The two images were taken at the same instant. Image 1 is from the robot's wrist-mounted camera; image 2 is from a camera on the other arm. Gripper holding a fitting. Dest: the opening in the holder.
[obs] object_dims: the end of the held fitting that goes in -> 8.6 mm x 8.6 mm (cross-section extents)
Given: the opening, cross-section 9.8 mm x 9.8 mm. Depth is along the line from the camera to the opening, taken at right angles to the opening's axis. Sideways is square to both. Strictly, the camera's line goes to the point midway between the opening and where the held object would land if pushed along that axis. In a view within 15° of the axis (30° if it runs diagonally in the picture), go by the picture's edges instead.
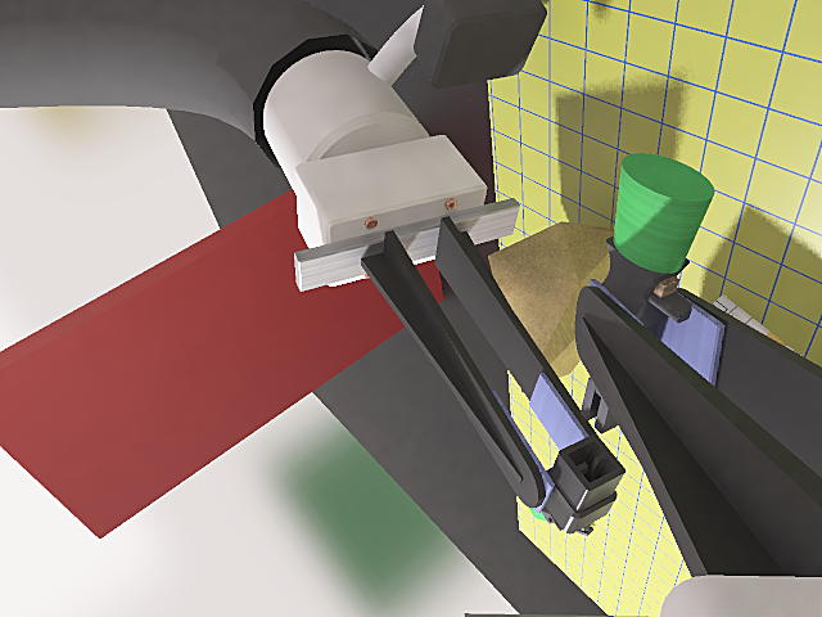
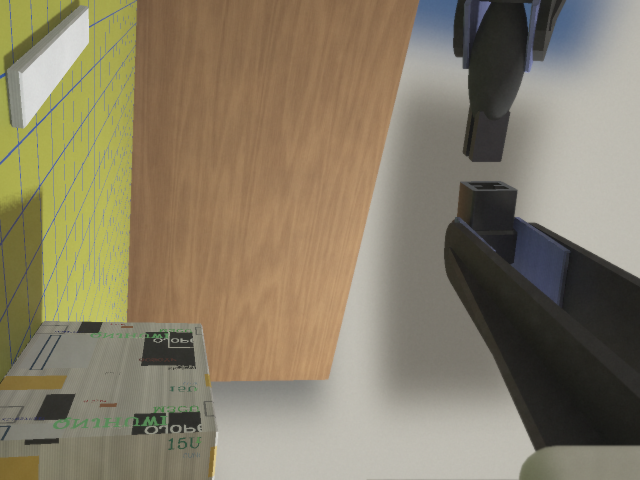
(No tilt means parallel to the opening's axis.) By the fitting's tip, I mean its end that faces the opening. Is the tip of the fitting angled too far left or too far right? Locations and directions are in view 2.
Too far left

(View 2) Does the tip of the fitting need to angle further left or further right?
Further right

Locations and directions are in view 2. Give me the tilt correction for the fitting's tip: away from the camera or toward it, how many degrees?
Toward the camera, 6.7°

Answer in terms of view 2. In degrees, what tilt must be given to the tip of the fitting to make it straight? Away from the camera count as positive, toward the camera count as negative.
-6.7°

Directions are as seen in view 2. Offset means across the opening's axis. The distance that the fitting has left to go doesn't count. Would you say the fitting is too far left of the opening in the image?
Yes

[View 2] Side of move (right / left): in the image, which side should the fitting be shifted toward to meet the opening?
Right

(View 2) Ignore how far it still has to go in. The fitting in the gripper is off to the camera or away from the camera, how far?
To the camera, 7.5 mm.
